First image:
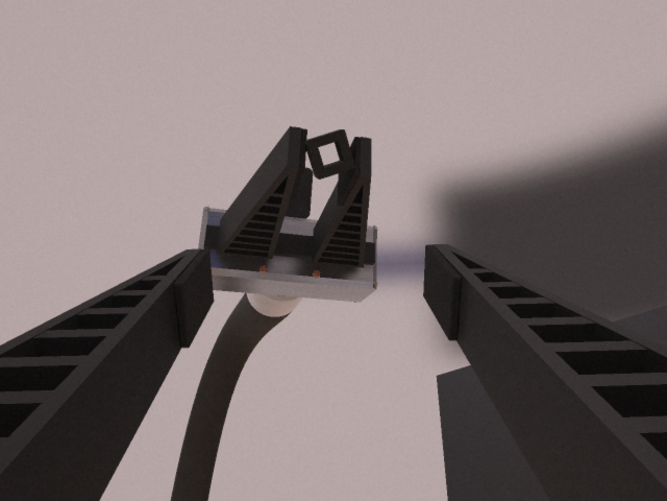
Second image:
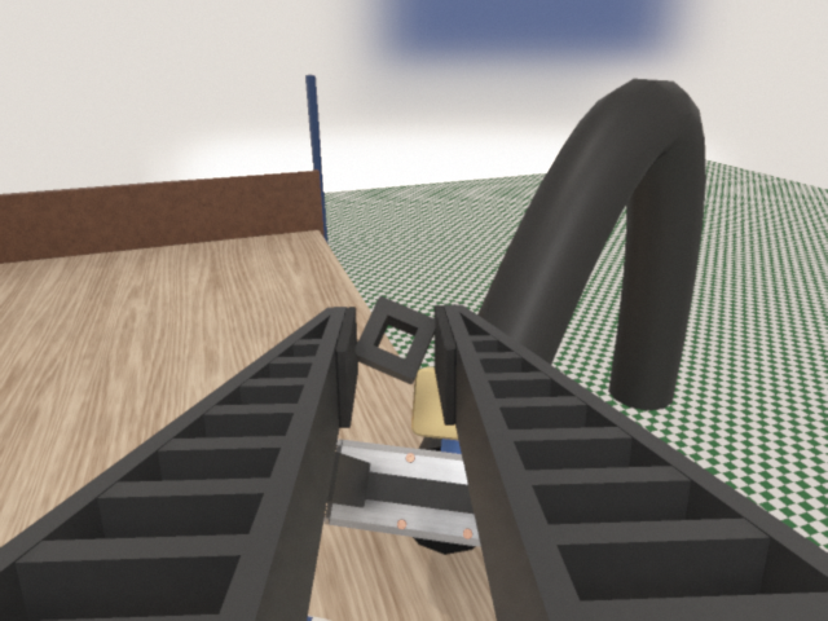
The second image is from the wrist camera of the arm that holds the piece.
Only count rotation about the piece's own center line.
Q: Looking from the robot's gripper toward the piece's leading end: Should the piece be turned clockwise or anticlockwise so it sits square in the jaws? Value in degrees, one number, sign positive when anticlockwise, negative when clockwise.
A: +25

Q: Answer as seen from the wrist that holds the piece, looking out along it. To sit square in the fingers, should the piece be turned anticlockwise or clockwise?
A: anticlockwise

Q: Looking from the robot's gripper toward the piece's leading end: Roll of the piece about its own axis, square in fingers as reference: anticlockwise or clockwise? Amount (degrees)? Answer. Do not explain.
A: clockwise, 25°
